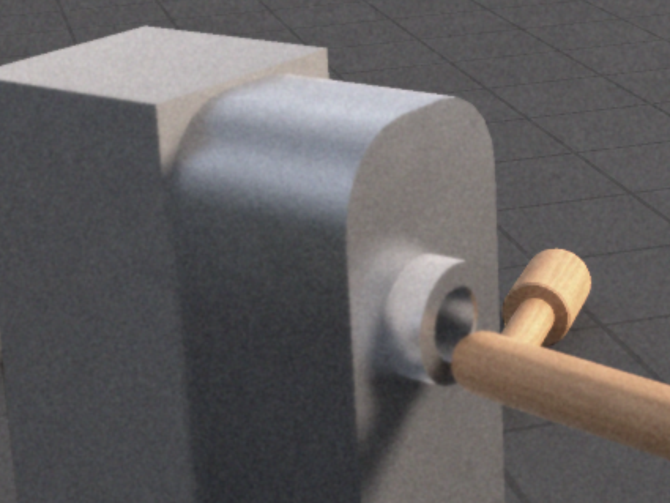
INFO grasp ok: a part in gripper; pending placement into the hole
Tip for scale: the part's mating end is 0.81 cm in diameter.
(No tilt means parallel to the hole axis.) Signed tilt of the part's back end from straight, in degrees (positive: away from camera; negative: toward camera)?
-6°
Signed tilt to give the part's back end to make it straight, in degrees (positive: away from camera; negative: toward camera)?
+6°
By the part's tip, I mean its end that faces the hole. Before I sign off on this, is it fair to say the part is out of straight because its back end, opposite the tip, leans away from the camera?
No
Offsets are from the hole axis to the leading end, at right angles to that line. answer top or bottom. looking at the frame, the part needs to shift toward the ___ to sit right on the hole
top
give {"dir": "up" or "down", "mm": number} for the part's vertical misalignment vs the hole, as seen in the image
{"dir": "down", "mm": 3.9}
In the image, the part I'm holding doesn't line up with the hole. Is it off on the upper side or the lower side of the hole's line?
lower
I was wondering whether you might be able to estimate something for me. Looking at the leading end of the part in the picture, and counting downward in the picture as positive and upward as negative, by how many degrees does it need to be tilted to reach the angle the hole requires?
+3°
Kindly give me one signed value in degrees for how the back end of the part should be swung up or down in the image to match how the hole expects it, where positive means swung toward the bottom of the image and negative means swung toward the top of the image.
-3°
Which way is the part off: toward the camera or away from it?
Away from the camera, 2.1 mm.
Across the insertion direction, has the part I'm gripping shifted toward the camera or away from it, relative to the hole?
It has shifted away from the camera.
